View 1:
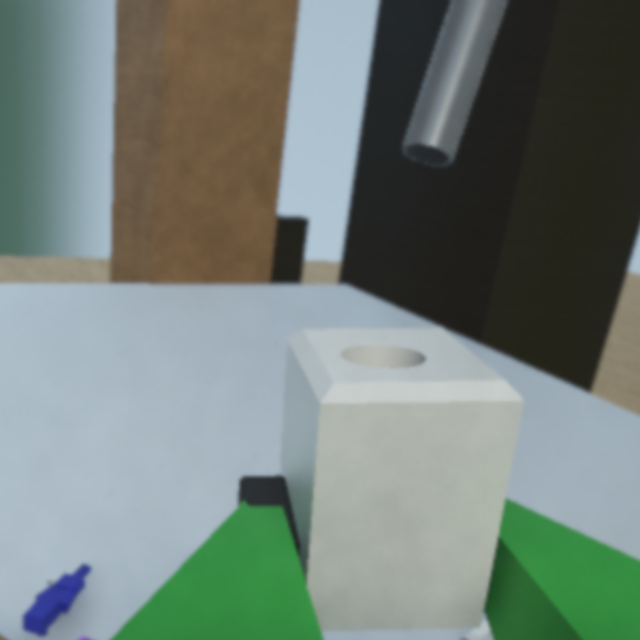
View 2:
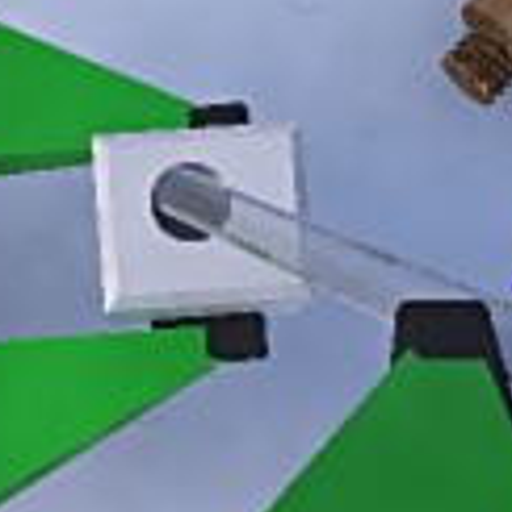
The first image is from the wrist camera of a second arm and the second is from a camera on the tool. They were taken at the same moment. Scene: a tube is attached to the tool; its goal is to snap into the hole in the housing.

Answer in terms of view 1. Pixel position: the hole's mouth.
[383, 356]
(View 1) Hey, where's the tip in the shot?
[427, 154]
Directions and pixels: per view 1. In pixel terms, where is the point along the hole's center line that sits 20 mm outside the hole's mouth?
[400, 194]
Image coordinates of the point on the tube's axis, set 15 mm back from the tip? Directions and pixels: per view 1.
[471, 22]
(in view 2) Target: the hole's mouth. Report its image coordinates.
[191, 202]
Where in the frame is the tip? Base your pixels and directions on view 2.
[177, 191]
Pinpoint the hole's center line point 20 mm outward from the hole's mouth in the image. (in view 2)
[194, 179]
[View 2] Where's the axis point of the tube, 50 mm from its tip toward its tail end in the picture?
[363, 275]
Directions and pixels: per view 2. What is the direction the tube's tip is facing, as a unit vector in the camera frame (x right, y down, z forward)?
[-0.37, -0.29, 0.88]
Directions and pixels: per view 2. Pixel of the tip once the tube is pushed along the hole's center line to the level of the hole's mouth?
[175, 217]
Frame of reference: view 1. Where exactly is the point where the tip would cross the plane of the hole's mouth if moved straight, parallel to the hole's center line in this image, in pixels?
[402, 360]
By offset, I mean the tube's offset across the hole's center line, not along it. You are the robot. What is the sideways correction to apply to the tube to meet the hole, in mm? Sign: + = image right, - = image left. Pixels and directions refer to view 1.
-2.5 mm
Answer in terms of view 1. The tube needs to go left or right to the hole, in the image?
Left
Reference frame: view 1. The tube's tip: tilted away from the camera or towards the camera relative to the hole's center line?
Towards
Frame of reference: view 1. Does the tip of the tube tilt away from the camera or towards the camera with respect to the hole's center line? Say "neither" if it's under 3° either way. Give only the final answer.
Towards
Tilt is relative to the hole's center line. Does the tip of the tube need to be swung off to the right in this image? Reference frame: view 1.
Yes.
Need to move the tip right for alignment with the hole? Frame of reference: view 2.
Yes
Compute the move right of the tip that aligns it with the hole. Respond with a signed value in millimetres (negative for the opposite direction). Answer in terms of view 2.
+2.2
